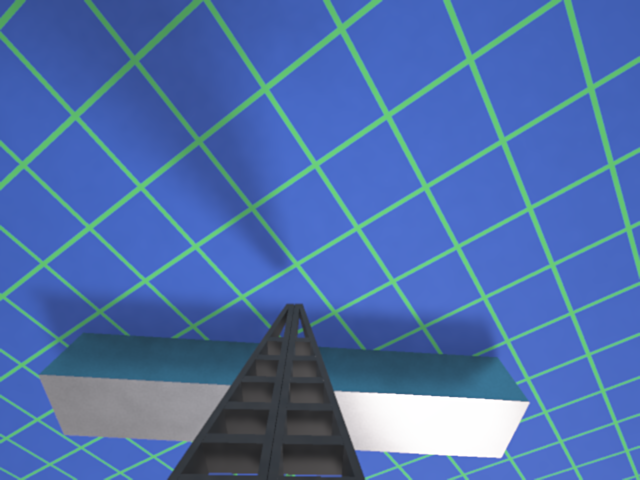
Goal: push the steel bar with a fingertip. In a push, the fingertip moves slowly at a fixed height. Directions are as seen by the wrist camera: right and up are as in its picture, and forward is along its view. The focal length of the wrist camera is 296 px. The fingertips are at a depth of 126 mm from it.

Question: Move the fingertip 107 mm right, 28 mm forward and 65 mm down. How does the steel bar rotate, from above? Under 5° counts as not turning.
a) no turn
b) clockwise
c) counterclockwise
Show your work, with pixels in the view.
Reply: The push goes from (294, 307) to (503, 420).
In the view, it goes mostly right.
The center of mass is at (290, 394).
The push's line passes above the center of mass.
Pushing right, above the center of mass, turns it clockwise.
Answer: b

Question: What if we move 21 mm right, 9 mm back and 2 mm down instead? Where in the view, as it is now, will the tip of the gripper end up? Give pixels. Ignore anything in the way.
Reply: (345, 317)
